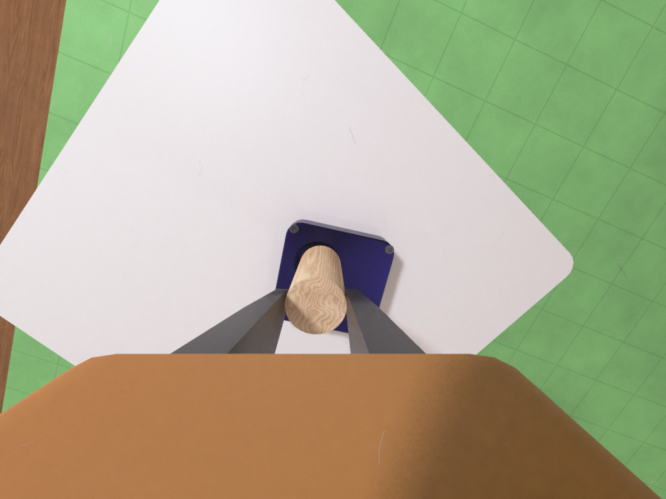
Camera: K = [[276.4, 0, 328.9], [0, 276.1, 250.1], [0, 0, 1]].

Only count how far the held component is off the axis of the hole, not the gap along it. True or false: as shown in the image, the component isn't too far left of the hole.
True
